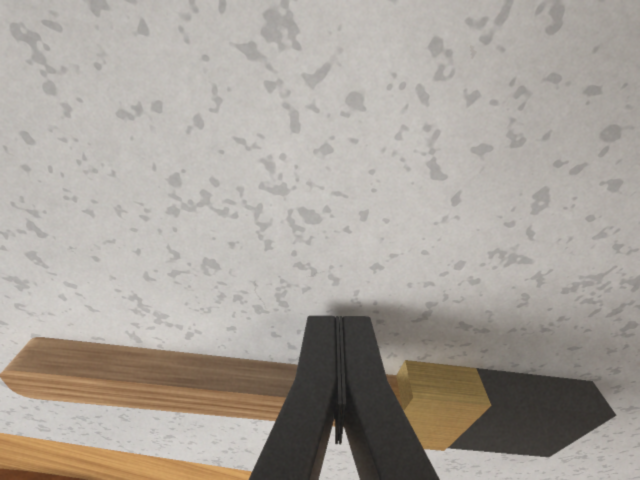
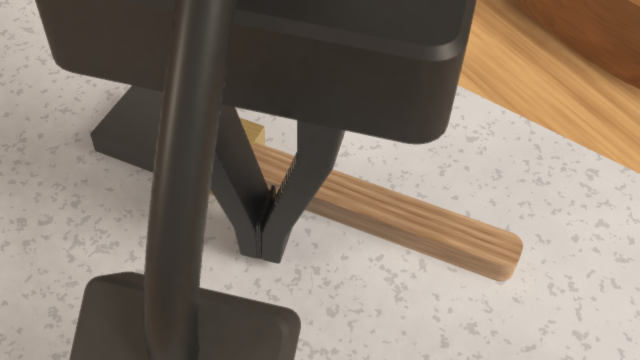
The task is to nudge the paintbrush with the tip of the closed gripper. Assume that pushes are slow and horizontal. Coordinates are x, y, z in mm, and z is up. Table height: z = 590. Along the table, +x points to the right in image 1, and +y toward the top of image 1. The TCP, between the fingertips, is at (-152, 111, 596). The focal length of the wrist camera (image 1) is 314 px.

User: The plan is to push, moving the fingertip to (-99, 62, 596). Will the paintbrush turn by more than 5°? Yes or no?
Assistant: Yes
